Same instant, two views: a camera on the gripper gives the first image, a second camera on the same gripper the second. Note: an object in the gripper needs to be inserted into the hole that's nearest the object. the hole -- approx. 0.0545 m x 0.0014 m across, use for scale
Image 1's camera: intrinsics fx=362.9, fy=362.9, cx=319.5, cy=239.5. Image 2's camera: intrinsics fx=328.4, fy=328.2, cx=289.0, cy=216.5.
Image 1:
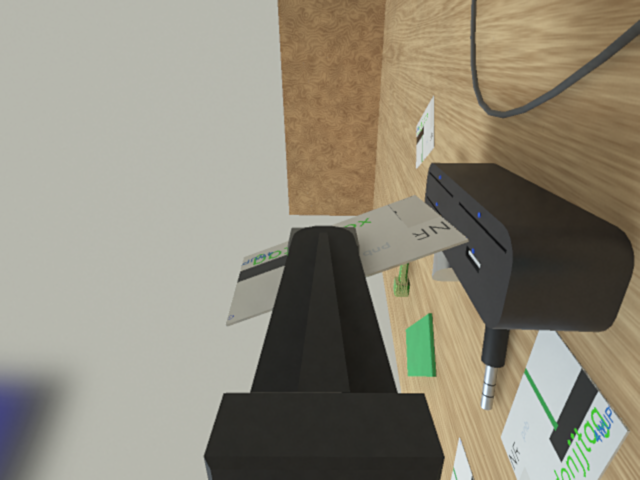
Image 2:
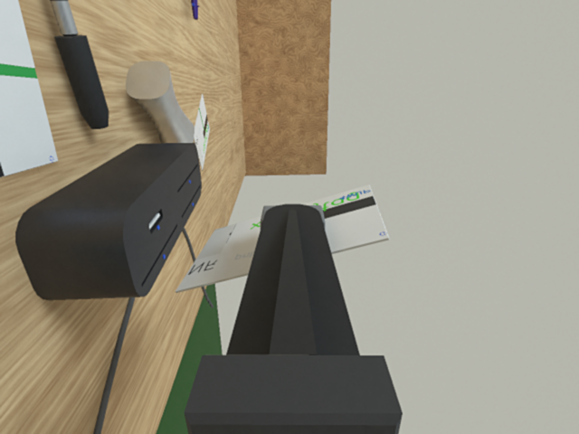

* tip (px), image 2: (198, 256)
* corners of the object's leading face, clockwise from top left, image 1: (416, 195), (466, 237), (467, 239), (416, 197)
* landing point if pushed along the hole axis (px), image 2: (163, 257)
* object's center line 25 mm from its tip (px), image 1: (377, 235)
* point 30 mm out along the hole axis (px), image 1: (402, 221)
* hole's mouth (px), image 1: (478, 223)
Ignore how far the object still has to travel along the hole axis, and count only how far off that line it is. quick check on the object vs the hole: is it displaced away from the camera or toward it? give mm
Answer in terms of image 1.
toward the camera, 2 mm
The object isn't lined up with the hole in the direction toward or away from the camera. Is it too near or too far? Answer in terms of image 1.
Too near
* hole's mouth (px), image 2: (162, 250)
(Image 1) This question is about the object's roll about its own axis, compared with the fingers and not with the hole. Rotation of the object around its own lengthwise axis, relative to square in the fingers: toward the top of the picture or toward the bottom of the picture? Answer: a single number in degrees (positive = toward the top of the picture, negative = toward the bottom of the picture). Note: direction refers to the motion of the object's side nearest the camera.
1.5
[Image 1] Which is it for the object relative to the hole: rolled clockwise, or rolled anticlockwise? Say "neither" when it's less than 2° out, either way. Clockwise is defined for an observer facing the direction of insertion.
neither
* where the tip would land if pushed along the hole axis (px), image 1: (480, 214)
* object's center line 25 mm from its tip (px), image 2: (245, 243)
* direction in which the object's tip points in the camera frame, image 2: [-0.94, 0.27, 0.22]
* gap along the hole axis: 16 mm
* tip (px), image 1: (437, 214)
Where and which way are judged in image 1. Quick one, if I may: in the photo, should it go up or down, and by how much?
Down, 3 mm
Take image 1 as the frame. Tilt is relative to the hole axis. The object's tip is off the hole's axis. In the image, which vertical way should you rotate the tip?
Down
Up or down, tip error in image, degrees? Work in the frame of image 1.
Up 21.0°
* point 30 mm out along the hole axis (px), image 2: (226, 248)
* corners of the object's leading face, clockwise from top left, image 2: (214, 230), (214, 232), (177, 291), (176, 289)
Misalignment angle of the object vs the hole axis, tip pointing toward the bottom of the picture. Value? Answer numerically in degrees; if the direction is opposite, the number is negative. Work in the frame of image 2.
12.4
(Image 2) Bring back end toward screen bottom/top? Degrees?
Toward screen bottom, 12.4°
